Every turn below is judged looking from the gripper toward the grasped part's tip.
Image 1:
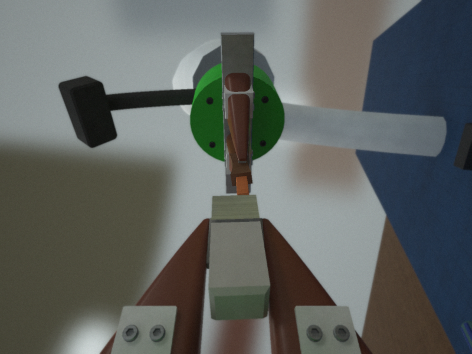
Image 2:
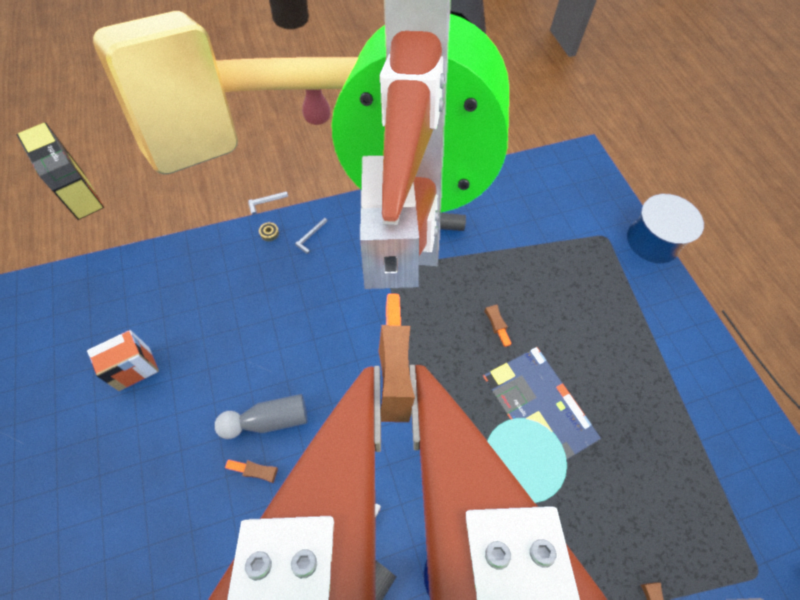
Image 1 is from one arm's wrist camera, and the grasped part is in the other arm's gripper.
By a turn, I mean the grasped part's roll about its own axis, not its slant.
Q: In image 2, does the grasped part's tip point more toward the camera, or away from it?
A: Away
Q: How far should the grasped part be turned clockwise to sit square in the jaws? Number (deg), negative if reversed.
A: -7
